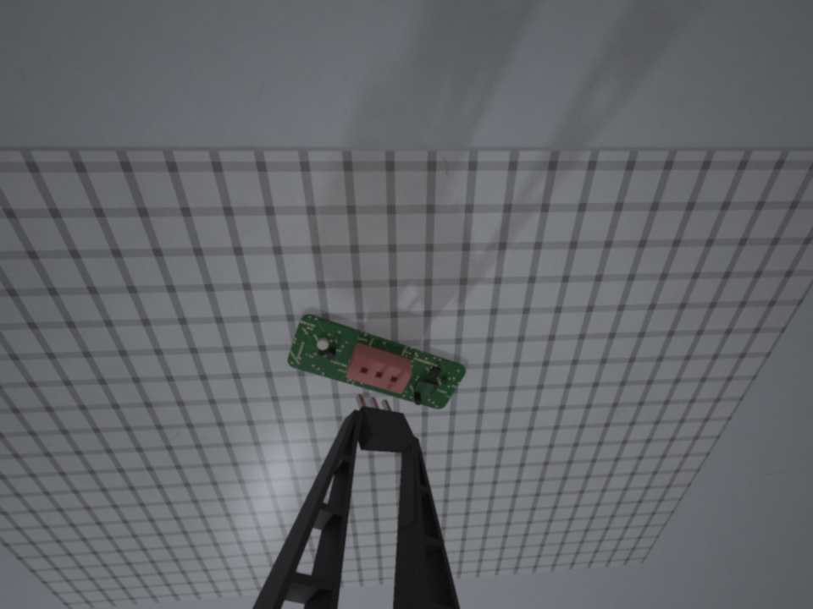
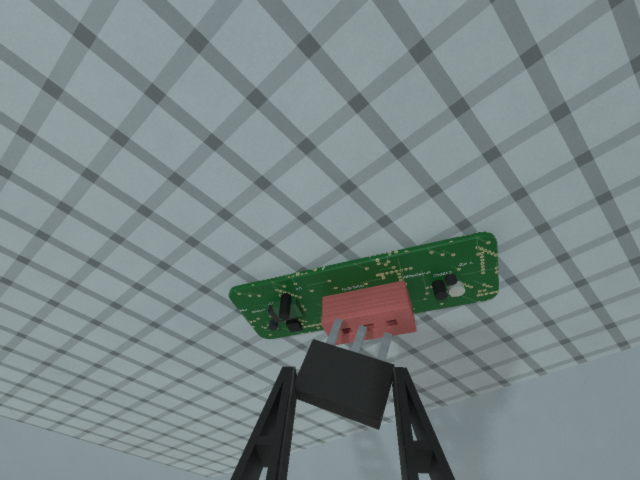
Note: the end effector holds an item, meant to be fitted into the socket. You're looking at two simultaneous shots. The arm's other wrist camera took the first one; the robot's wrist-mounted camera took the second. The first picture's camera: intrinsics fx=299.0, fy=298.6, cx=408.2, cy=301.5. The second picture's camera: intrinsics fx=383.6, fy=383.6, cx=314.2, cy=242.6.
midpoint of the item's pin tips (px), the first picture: (371, 398)
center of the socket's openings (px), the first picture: (379, 375)
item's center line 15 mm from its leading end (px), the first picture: (381, 423)
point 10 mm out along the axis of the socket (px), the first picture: (378, 388)
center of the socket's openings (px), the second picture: (369, 327)
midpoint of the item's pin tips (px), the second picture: (363, 327)
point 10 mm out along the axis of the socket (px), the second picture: (371, 353)
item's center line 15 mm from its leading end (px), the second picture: (348, 371)
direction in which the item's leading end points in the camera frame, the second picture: [0.37, -0.72, 0.59]
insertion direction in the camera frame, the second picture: [0.02, -0.69, 0.72]
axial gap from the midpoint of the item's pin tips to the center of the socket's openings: 6 mm
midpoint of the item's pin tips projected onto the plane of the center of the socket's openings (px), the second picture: (362, 311)
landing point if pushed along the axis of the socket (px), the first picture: (372, 389)
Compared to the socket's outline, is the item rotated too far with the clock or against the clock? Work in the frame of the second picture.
with
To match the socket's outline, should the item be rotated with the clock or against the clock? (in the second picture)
against
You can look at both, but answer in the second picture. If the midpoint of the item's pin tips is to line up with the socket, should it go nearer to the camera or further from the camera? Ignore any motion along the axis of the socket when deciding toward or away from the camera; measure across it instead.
further
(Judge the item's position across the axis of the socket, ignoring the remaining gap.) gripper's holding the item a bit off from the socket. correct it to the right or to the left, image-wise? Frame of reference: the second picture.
to the right
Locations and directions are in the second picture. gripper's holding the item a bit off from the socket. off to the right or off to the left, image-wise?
to the left
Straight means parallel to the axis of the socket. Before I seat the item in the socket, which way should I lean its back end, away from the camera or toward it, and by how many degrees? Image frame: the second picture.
Toward the camera, by 4.3 degrees.
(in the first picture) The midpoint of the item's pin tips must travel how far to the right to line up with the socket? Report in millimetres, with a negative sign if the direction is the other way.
3
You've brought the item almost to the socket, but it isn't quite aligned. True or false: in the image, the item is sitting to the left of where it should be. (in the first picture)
True
